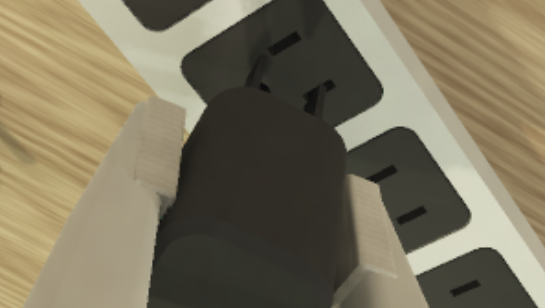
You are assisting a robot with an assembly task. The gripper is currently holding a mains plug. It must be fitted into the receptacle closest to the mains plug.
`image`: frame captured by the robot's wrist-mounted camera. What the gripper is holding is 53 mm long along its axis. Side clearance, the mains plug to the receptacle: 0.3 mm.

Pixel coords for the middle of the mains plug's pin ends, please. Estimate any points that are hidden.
[274, 99]
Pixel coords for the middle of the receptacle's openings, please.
[281, 80]
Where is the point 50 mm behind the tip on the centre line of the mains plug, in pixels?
[226, 293]
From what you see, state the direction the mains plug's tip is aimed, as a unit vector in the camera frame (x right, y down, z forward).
[0.18, -0.53, 0.83]
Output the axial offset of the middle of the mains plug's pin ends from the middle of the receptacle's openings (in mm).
6.8 mm
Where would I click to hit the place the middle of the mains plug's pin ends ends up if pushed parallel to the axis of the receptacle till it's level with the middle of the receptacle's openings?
[276, 83]
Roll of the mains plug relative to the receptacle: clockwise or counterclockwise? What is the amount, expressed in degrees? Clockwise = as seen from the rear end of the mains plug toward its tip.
counterclockwise, 28°
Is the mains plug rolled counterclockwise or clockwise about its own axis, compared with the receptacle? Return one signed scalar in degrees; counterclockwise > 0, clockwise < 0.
28
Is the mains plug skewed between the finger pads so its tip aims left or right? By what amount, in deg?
right, 9°
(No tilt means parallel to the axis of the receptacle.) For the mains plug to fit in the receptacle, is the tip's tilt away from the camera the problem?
No
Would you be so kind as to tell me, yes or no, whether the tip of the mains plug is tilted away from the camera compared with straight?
No
